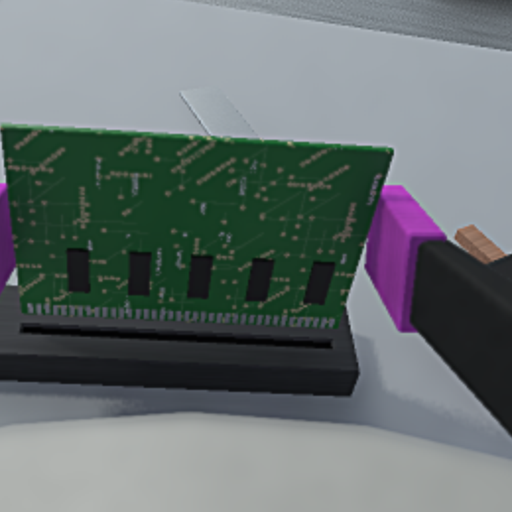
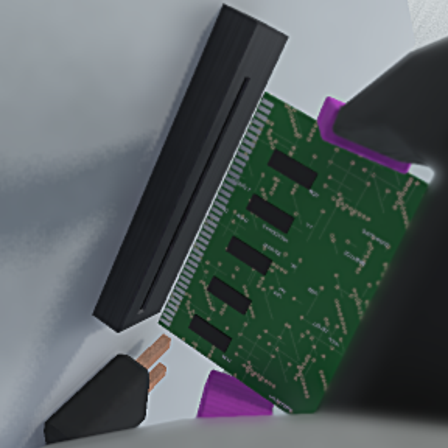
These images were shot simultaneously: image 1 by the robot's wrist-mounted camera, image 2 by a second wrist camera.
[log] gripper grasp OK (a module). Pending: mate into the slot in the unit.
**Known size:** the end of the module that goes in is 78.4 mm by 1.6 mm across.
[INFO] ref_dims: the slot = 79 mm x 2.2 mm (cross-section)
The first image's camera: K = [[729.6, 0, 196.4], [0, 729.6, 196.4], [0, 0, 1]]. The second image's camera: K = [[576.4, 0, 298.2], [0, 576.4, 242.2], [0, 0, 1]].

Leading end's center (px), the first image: (181, 319)
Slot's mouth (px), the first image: (179, 336)
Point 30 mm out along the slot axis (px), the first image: (188, 252)
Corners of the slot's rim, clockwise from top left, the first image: (28, 324), (327, 340), (328, 347), (26, 331)
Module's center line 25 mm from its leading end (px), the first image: (188, 247)
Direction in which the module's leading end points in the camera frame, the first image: [-0.08, 0.76, 0.65]
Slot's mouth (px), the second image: (190, 203)
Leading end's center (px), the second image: (208, 215)
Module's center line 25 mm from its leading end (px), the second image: (279, 260)
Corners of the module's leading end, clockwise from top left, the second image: (261, 97), (264, 97), (162, 317), (159, 318)
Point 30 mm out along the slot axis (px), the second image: (274, 257)
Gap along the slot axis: 0.7 cm
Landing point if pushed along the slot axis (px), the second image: (190, 203)
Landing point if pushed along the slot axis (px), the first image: (179, 336)

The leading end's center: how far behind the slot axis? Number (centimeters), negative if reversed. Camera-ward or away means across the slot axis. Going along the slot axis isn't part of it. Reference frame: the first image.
0.0

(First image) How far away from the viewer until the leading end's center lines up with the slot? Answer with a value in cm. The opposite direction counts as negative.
0.0
